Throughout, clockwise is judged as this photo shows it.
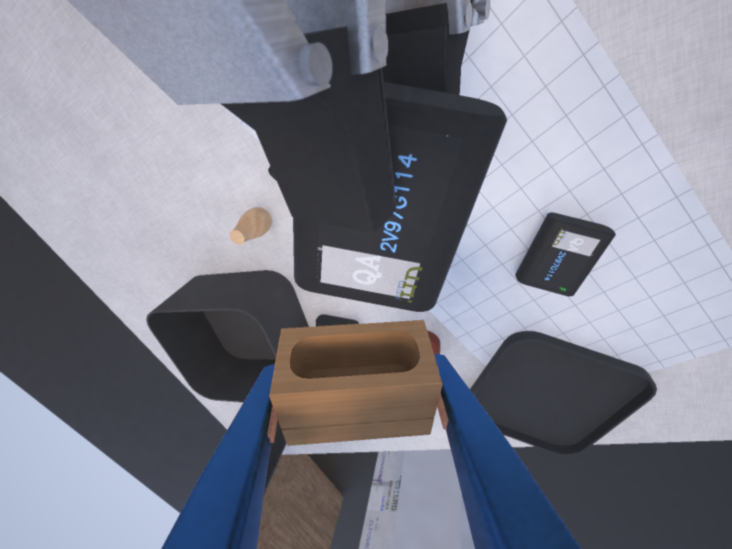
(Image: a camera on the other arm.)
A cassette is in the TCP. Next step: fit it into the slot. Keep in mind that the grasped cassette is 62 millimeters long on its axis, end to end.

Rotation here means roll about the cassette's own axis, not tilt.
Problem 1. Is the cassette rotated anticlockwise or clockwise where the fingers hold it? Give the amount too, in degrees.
Anticlockwise, 23°
